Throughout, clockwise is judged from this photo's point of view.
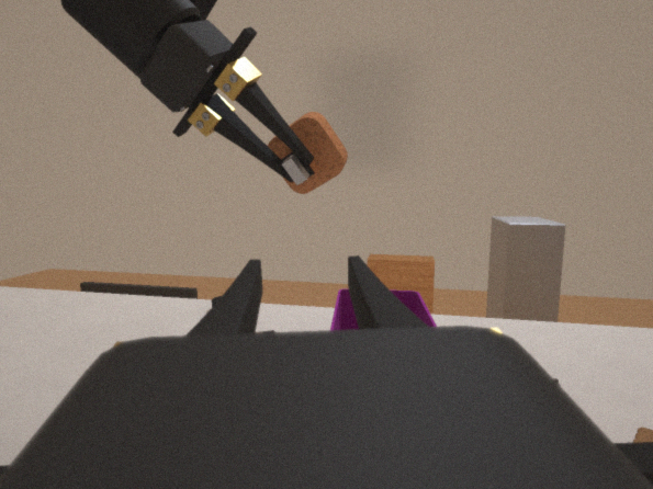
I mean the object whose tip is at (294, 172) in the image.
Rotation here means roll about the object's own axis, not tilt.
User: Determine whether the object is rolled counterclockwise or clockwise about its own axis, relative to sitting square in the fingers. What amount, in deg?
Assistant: Clockwise, 12.3 deg
